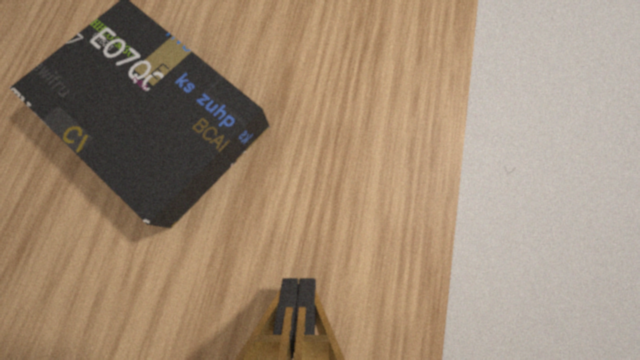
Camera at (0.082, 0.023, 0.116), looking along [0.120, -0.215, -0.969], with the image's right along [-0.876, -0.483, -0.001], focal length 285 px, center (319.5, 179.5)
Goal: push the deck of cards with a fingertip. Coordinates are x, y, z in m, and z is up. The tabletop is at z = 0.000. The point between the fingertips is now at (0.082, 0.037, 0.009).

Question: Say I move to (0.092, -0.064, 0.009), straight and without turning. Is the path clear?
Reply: Yes

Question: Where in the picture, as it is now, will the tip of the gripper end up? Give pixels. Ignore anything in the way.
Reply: (395, 59)
